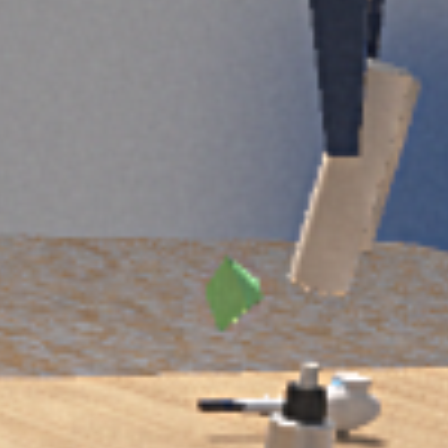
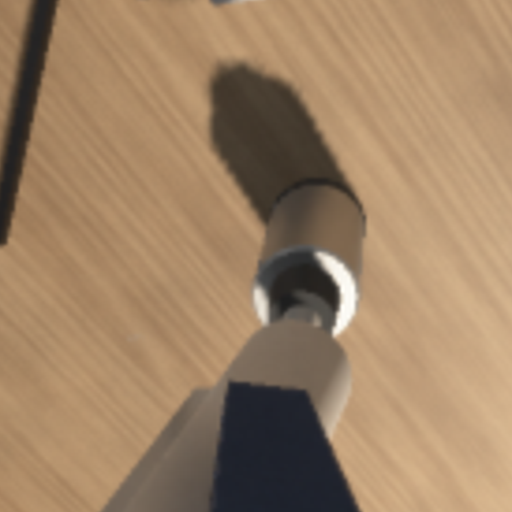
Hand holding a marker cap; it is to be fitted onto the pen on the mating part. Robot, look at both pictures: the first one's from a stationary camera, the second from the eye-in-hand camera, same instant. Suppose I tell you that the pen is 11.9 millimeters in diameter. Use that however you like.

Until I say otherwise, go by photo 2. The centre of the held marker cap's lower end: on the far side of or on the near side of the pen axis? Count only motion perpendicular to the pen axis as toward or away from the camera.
Near side
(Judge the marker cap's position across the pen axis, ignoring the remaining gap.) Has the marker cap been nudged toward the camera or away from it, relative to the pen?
Toward it
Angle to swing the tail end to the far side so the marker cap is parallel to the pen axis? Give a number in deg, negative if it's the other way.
6
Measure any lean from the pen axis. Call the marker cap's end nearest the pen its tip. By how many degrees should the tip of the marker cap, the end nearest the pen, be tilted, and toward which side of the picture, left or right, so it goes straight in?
9° to the left
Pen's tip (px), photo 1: (310, 363)
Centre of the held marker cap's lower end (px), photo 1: (318, 284)
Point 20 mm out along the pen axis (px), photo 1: (320, 286)
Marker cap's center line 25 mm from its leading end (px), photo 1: (346, 190)
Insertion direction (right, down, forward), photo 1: [-0.11, 0.96, 0.26]
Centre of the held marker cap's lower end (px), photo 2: (294, 374)
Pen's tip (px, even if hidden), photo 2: (297, 340)
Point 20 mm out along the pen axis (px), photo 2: (286, 409)
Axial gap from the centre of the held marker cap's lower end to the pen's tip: 21.4 mm
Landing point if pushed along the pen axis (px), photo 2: (306, 303)
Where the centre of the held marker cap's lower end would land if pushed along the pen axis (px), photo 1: (307, 367)
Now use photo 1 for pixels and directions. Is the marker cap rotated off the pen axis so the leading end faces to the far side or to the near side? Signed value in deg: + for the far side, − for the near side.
6
